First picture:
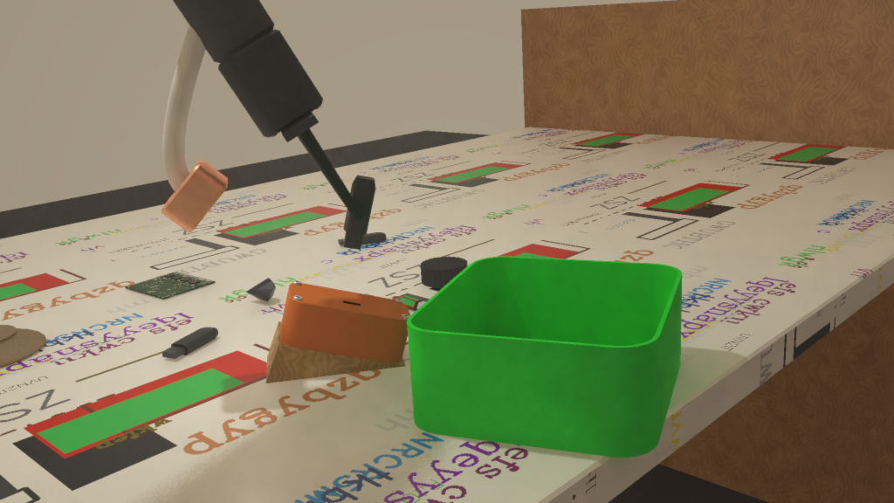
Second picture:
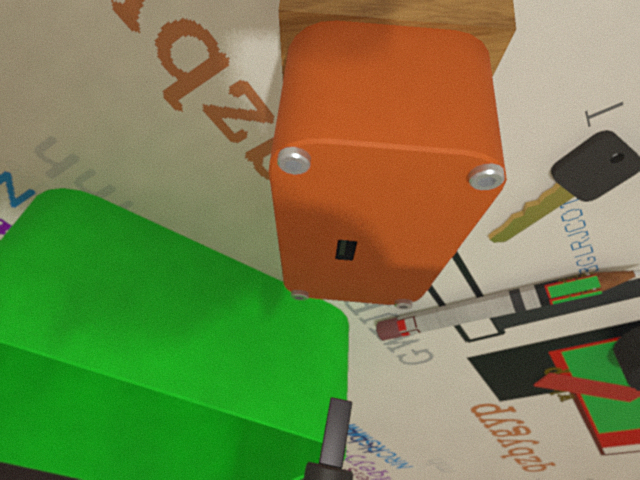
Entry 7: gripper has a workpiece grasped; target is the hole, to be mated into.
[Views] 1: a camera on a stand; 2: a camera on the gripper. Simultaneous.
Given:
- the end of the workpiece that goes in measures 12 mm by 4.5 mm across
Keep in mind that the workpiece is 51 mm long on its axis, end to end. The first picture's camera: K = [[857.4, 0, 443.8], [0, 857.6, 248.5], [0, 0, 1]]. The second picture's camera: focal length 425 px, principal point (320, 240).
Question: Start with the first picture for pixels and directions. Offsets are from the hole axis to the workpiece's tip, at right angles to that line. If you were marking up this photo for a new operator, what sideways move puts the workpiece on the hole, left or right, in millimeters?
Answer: Right, 9 mm
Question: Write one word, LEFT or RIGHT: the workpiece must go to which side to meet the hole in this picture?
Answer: RIGHT
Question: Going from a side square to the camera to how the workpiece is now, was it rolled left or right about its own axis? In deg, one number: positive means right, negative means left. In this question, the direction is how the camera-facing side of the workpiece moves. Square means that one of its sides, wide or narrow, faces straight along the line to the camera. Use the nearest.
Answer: 8
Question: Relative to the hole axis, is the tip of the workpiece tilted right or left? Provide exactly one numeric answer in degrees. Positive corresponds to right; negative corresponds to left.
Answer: 1
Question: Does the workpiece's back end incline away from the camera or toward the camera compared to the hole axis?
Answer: Toward
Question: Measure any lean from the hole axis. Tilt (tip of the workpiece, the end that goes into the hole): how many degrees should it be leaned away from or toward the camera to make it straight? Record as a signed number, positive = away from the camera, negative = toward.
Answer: -7°
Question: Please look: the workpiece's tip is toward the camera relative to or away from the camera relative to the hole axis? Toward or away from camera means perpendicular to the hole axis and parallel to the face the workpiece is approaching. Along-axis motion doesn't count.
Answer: Toward
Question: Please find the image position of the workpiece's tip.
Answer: (351, 247)
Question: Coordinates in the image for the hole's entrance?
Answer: (352, 303)
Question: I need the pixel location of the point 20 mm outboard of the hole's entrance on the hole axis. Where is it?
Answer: (358, 276)
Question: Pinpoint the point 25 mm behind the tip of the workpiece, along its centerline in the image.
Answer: (358, 213)
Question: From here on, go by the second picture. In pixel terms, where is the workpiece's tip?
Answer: (340, 403)
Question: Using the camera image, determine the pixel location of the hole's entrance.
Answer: (345, 250)
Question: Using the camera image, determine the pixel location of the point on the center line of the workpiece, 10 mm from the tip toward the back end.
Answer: (331, 455)
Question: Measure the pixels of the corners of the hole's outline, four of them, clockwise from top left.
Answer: (337, 239), (358, 241), (353, 261), (334, 259)
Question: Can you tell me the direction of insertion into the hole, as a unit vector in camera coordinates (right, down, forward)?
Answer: [0.08, -0.89, 0.45]
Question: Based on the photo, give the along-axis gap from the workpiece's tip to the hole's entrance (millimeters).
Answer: 40 mm
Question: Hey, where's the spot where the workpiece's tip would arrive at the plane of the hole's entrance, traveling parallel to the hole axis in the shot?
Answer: (349, 236)
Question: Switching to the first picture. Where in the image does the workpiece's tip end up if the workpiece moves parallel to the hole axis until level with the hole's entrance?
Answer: (339, 301)
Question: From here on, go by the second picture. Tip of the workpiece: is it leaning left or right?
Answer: Right.
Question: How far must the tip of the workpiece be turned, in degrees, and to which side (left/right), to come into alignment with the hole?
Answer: 7 degrees, left
